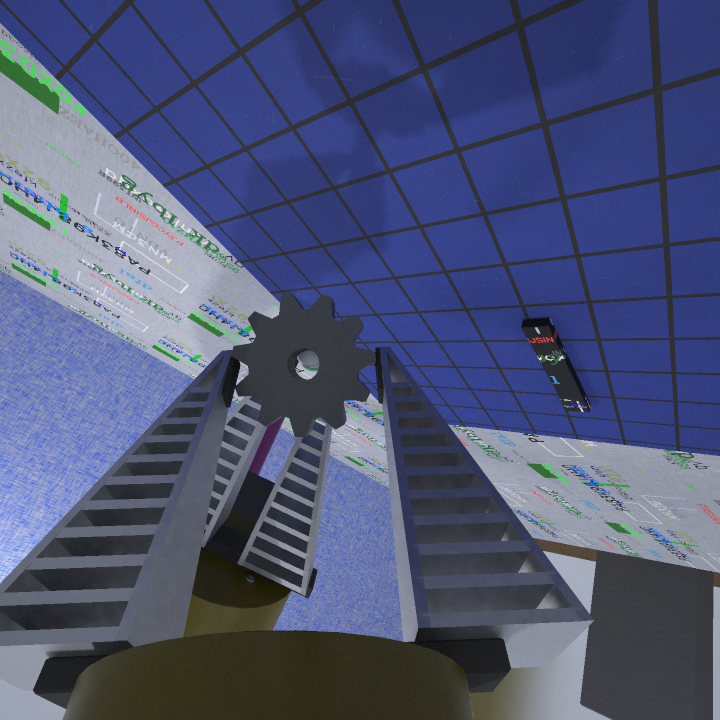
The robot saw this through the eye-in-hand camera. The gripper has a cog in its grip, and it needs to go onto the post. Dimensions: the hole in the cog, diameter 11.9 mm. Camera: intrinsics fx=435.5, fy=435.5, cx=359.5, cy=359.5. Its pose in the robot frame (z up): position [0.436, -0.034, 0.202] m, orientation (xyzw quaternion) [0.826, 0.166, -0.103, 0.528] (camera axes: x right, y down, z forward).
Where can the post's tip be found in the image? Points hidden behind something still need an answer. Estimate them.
(309, 353)

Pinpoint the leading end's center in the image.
(309, 364)

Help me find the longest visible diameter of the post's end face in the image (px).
23 px

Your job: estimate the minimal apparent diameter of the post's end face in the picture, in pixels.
23 px

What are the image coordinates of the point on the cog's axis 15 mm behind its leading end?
(303, 364)

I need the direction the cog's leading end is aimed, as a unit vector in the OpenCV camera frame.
[0.02, 0.03, 1.00]

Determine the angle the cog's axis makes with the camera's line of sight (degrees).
8 deg

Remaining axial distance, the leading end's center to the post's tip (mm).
Unclear when looking along the axis: roughly 0 to 12 mm. A look from the side would help.

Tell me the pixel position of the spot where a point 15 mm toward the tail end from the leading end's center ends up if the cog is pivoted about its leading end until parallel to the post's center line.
(305, 364)

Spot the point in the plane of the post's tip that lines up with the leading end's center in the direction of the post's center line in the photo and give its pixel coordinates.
(309, 365)

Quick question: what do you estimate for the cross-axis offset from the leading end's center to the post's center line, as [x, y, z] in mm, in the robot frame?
[-1.7, 1.6, -3.8]

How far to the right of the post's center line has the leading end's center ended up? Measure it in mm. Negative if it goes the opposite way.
0.0

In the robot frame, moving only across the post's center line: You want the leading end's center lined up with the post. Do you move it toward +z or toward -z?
-z

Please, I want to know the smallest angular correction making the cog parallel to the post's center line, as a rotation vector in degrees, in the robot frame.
[-1, 1, -2]

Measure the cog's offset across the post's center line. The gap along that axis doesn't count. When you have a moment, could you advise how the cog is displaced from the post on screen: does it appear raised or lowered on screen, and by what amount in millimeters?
Lowered, 4.5 mm

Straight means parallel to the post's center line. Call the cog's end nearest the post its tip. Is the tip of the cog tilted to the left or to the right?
The tip is tilted to the right.

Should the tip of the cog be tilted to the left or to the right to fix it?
The tip should be tilted to the left.

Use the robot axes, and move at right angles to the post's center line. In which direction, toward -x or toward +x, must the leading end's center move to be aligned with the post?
-x
